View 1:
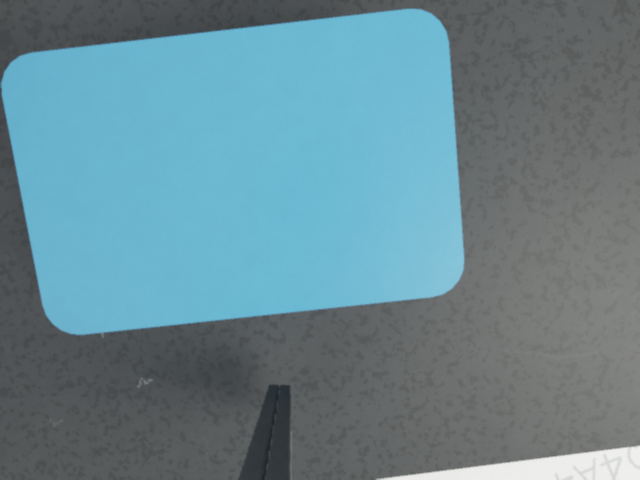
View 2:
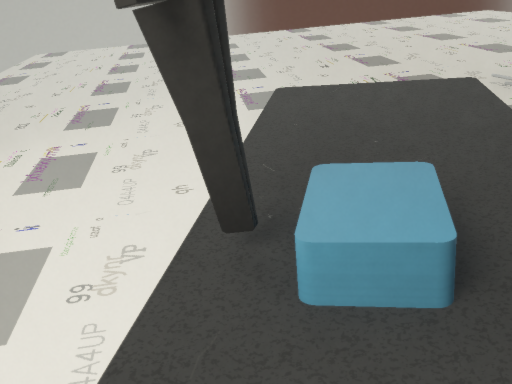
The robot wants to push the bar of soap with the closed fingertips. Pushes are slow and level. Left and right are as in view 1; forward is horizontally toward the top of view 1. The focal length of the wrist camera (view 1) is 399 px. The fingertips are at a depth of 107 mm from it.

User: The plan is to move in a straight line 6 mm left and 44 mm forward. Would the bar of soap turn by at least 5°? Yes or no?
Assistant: No

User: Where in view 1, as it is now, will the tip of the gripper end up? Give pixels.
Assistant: [254, 245]
